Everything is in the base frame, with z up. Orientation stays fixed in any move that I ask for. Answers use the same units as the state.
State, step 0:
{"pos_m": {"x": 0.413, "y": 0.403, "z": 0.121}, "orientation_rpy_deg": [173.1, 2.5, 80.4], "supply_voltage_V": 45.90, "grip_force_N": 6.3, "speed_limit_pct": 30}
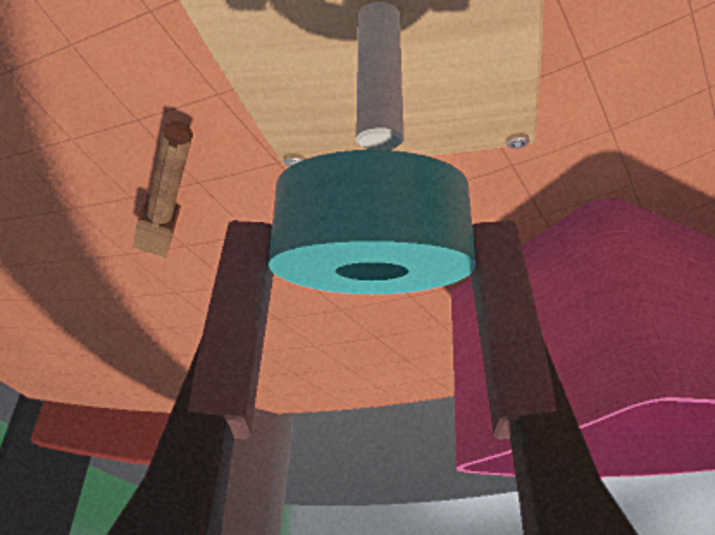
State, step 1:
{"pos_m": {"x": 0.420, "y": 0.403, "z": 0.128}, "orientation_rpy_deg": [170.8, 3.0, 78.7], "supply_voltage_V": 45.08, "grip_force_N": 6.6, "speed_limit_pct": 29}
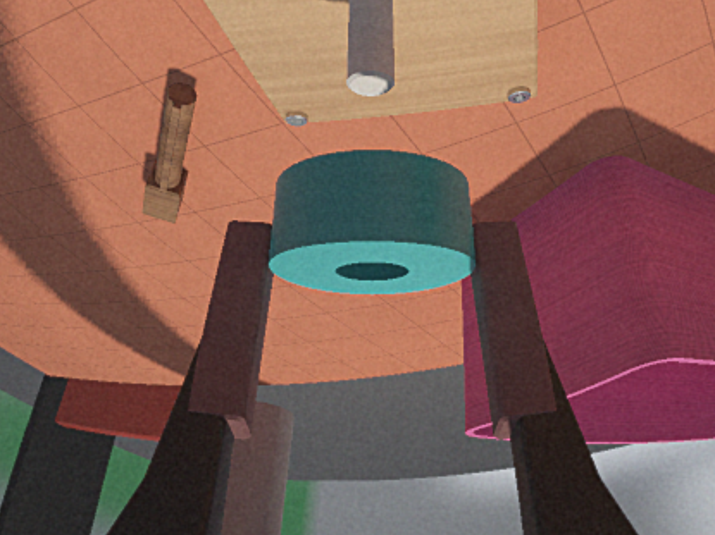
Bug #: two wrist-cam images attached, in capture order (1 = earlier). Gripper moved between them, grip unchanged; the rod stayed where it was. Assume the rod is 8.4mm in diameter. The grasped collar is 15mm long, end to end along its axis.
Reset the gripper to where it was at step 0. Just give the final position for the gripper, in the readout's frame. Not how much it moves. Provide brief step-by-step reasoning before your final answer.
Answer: Now at {"x": 0.420, "y": 0.403, "z": 0.128}
Move by {"x": -0.007, "y": 0.000, "z": -0.007}
x: 0.420 - 0.007 = 0.413
y: 0.403 + 0.000 = 0.403
z: 0.128 - 0.007 = 0.121
Answer: {"x": 0.413, "y": 0.403, "z": 0.121}

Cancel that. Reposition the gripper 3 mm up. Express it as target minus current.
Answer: {"x": 0.000, "y": 0.000, "z": 0.003}

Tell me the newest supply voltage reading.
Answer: 45.08 V
